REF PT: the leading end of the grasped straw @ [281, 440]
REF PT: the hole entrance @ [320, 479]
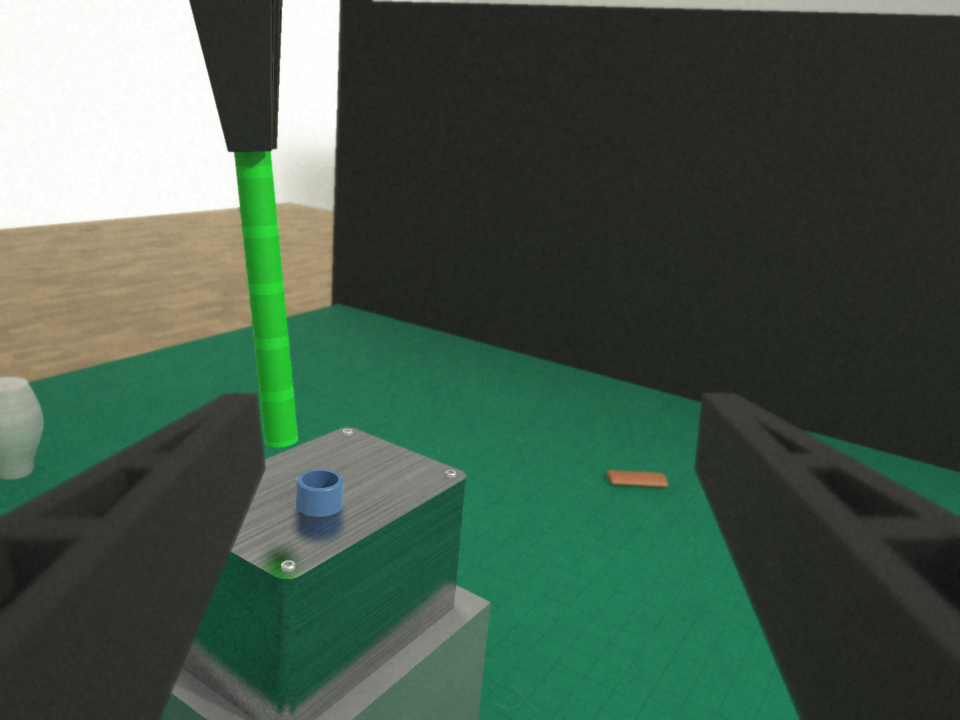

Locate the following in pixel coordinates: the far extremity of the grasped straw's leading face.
[282, 434]
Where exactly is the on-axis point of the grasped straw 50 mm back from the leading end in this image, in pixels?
[266, 290]
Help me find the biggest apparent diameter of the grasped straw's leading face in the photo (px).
33 px
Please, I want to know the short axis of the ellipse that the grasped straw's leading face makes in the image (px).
12 px
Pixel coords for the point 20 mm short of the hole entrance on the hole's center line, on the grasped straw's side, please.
[321, 423]
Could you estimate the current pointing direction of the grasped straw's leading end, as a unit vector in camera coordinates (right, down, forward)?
[0.02, 0.96, 0.29]
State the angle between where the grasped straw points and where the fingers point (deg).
0.0°
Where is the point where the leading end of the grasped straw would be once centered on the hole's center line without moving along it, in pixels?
[320, 445]
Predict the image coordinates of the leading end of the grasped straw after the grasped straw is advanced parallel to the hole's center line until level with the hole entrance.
[281, 475]
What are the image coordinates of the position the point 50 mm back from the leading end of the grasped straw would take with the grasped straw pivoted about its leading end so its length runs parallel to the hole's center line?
[282, 292]
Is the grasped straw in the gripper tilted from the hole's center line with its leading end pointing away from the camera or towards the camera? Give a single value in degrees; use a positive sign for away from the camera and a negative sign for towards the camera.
-3.0
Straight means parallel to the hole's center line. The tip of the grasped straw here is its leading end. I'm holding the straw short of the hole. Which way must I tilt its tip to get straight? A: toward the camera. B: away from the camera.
B
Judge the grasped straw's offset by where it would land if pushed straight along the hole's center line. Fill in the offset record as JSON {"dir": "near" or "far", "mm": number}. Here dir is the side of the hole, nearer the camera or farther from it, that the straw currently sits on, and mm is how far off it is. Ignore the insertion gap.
{"dir": "far", "mm": 4}
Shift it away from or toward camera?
Toward
